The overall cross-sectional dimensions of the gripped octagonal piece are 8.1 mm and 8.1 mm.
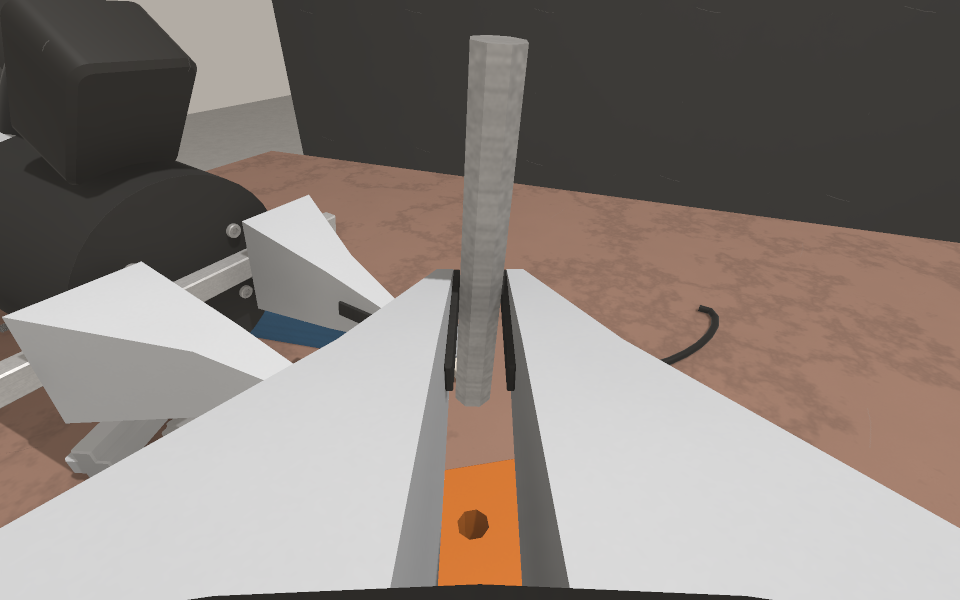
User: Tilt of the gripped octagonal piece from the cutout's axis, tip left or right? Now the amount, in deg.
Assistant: 3 deg left

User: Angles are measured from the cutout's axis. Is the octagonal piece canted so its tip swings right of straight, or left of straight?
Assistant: Left

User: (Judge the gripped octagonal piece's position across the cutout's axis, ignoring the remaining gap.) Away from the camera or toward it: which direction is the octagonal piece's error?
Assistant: Toward the camera.

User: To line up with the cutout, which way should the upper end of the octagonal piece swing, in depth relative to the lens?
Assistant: Away from the lens
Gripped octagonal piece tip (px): x=472, y=393
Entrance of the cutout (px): x=473, y=524
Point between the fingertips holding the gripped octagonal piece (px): x=479, y=279
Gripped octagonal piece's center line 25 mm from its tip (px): x=478, y=311
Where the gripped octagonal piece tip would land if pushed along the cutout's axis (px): x=474, y=530
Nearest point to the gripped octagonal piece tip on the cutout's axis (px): x=471, y=386
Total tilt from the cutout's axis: 6 deg
